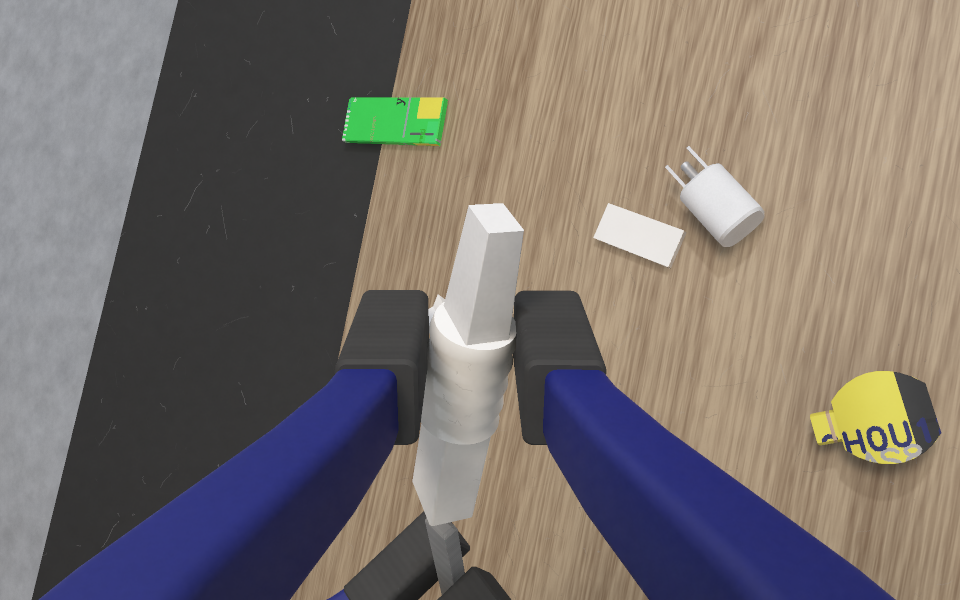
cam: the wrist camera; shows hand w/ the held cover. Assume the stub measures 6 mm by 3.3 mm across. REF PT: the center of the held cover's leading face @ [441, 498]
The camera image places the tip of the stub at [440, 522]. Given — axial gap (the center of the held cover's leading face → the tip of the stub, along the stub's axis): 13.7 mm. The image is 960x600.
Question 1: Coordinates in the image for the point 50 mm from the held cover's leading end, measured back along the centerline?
[487, 263]
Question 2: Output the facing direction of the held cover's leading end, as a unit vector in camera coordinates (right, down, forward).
[-0.15, 0.80, 0.58]
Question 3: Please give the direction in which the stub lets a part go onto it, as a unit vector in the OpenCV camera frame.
[0.06, 0.69, 0.72]
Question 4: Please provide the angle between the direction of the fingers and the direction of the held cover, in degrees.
75°
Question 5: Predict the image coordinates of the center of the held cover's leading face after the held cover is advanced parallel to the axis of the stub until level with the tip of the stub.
[448, 535]
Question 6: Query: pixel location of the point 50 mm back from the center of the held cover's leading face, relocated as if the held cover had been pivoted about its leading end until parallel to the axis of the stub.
[405, 303]
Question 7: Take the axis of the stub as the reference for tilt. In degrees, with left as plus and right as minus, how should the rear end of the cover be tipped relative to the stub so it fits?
+14°
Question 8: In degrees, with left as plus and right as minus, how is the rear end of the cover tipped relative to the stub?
-14°
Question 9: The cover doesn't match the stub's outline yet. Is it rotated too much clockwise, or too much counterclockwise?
It's rotated too much clockwise.
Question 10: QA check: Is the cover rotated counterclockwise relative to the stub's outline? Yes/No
No
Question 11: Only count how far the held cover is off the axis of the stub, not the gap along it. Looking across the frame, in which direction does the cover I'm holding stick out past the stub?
To the right.
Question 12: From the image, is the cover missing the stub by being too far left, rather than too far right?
No
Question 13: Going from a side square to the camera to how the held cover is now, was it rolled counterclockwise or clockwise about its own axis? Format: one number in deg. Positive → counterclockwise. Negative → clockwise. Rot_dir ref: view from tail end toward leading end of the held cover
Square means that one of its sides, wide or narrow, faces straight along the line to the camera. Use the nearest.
28
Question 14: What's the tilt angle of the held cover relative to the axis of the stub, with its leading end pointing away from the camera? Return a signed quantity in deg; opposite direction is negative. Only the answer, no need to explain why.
-8
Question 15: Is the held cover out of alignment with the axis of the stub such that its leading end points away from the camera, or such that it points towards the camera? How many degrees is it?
Towards, 8°
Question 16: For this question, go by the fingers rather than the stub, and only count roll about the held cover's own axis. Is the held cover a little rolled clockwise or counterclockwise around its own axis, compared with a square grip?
Counterclockwise
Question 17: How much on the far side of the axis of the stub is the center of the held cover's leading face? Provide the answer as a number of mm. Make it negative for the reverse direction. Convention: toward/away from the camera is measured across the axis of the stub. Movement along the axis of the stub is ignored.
-3
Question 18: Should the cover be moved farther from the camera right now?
Yes
